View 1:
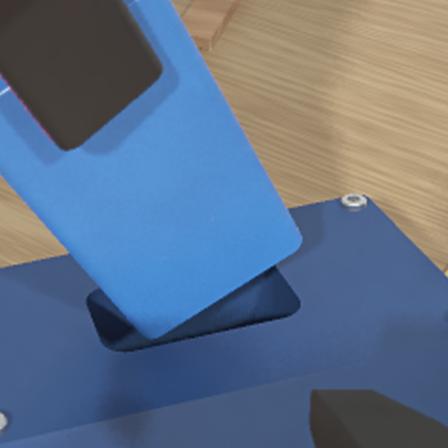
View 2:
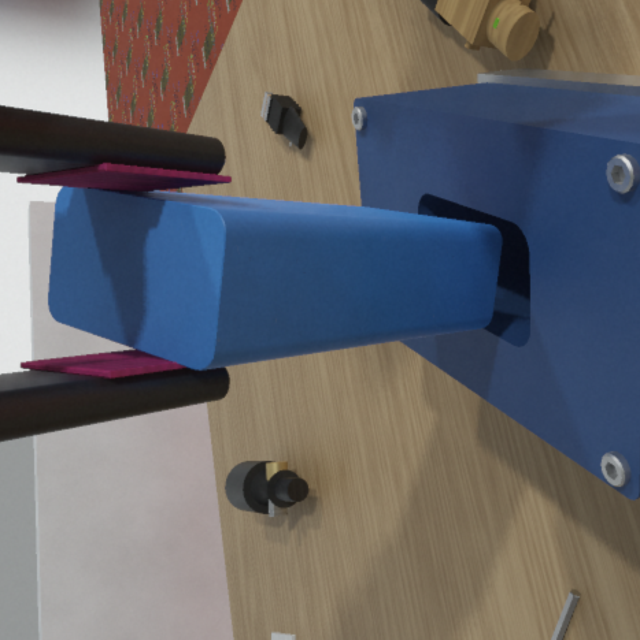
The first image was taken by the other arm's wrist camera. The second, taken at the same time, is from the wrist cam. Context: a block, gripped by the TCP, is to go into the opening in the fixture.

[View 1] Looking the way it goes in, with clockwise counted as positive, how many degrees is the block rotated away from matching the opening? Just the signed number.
-3
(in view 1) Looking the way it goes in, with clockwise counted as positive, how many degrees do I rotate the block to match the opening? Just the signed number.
+3
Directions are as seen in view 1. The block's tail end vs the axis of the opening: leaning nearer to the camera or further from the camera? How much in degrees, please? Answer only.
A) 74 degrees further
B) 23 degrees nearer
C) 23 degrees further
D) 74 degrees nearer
B
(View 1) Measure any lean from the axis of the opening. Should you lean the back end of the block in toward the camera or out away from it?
away
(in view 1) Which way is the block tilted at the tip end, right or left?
Right
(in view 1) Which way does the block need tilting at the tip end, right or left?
Left
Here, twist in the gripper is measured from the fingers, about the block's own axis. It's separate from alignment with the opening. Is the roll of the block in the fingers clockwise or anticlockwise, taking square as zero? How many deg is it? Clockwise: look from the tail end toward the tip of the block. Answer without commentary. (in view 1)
clockwise, 10 degrees
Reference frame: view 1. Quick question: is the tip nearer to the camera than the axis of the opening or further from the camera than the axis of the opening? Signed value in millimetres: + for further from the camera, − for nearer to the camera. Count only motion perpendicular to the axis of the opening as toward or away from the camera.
-1
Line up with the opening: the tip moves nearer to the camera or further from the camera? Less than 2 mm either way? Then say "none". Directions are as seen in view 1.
none
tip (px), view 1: x=205, y=260
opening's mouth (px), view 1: x=190, y=301
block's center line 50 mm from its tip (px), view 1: x=112, y=129
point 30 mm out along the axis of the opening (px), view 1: x=182, y=190
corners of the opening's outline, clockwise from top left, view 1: x=81, y=291, x=265, y=252, x=309, y=312, x=106, y=357
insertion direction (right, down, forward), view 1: [0.11, 0.84, 0.53]
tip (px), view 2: x=418, y=264
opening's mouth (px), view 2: x=469, y=265
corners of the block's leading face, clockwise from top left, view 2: x=355, y=205, x=504, y=226, x=490, y=331, x=344, y=297
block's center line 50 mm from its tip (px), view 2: x=269, y=267
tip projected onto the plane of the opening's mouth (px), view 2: x=460, y=255
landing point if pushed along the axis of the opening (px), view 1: x=208, y=301
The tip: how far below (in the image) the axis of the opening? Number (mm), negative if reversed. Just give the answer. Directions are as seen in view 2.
-3
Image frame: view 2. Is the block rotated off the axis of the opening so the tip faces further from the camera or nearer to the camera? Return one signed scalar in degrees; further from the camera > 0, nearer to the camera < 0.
29
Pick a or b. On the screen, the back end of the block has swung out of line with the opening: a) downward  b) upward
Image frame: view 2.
b
